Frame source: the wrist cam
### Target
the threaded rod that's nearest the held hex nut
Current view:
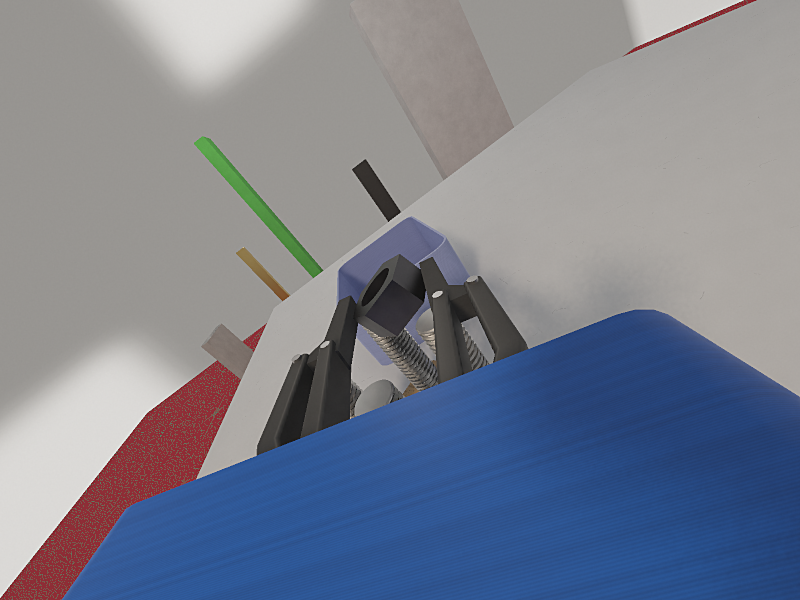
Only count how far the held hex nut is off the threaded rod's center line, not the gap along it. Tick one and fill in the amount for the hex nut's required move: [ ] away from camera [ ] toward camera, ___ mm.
Toward camera, 5.4 mm
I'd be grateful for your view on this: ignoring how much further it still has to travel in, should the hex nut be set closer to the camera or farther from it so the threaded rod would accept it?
closer
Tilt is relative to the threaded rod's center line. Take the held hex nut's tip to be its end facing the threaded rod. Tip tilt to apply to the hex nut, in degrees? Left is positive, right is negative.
+17°
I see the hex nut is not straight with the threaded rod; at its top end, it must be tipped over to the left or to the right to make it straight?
It must be tipped to the right.
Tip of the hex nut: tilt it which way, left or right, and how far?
17° to the left
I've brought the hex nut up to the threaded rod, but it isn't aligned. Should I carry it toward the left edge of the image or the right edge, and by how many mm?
The right edge, 9.0 mm
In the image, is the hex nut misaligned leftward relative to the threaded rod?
Yes
